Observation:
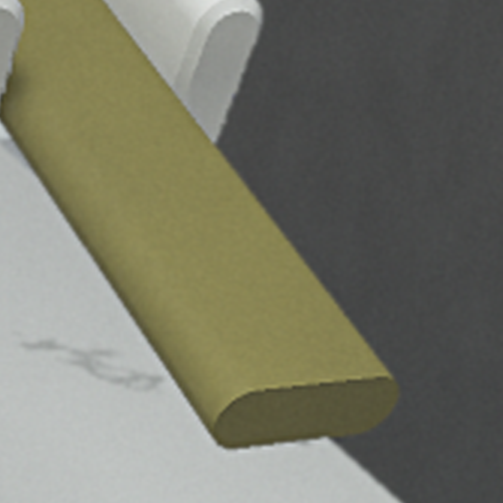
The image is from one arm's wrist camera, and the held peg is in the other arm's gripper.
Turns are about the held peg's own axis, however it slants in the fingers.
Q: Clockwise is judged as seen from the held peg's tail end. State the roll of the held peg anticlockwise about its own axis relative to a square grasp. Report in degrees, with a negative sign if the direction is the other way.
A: -2
